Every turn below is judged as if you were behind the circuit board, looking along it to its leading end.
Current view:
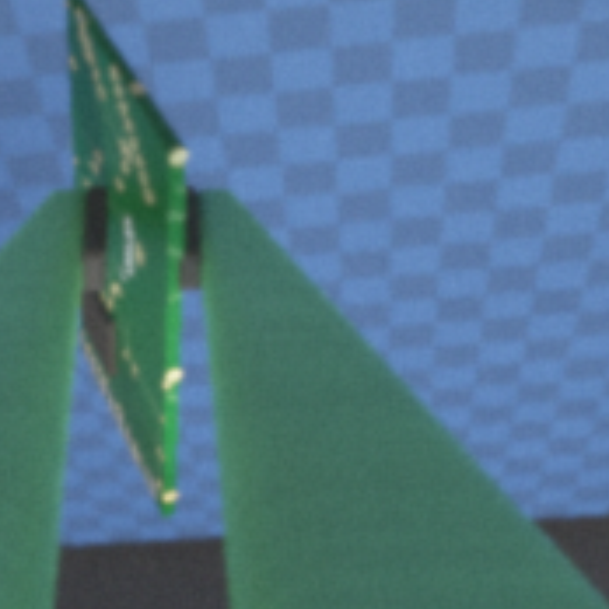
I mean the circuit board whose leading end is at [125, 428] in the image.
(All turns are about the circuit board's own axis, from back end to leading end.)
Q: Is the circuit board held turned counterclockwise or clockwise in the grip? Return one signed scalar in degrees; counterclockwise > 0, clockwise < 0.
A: 23
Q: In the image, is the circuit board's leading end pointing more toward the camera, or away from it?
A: away
